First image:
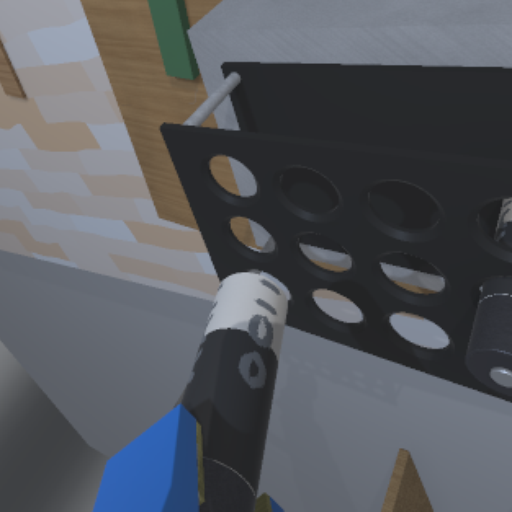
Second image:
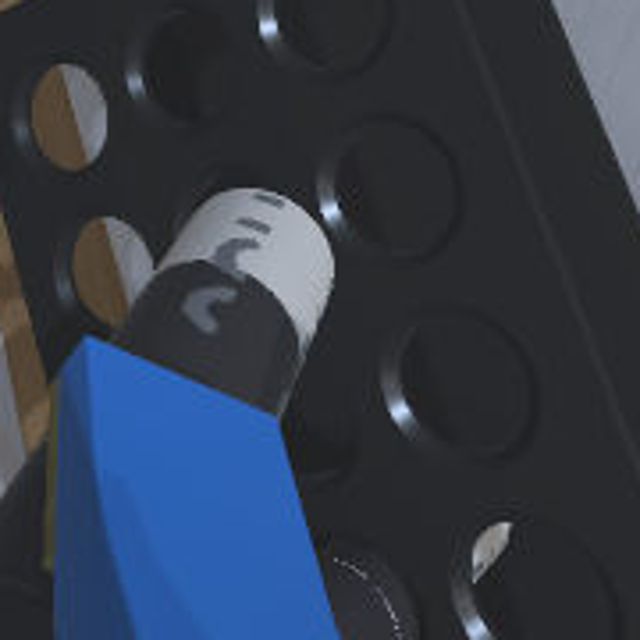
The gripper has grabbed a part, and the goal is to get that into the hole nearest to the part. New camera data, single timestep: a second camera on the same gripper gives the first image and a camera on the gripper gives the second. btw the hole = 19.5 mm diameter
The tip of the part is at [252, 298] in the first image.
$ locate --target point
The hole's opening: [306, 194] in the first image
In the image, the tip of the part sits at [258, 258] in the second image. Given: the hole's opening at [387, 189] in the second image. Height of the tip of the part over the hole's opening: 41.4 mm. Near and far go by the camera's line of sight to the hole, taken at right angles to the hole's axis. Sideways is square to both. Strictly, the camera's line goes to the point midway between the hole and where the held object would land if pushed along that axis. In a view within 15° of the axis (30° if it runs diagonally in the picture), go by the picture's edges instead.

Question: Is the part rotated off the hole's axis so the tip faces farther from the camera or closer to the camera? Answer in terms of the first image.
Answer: Farther
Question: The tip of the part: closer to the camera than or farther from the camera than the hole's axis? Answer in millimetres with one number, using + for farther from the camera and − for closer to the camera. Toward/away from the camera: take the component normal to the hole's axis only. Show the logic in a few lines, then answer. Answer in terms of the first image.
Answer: The first image: tip at [252, 298], hole at [306, 194]
The second image: tip at [258, 258], hole at [387, 189]
Let g be the gap along the axis, d the offset away from the first image's camera, and s the offset to the right in the first image
s ≈ 1.9 mm
In the first image it looks 30.4 mm out along the axis: 0.77 g + 0.64 d = 30.4
In the second image it looks 2.7 mm across the axis (down is positive): -0.54 d + 0.84 s = 2.7
Solving: g = 41.2 mm, d = -2.0 mm
Answer: -2.0
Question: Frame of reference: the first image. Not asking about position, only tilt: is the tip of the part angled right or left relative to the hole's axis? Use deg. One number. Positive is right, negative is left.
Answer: -12
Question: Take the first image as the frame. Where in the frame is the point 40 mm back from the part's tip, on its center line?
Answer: [215, 448]
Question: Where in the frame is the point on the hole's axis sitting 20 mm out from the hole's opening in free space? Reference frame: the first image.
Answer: [279, 240]
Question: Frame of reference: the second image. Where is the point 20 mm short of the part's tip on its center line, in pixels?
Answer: [210, 348]
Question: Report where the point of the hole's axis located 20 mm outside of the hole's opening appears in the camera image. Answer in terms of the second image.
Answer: [326, 210]
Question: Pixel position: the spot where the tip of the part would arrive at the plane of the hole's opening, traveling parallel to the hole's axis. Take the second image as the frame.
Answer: [398, 206]
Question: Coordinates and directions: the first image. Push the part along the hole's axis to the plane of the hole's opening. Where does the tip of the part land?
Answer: [314, 194]
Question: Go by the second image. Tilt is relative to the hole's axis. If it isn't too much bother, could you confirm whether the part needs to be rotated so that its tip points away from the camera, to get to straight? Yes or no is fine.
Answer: No
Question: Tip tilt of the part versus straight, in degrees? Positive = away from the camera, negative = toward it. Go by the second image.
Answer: +8°
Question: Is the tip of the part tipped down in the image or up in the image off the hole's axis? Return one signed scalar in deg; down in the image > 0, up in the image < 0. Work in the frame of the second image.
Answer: -20
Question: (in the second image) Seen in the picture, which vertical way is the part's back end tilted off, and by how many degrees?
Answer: Down, 20°
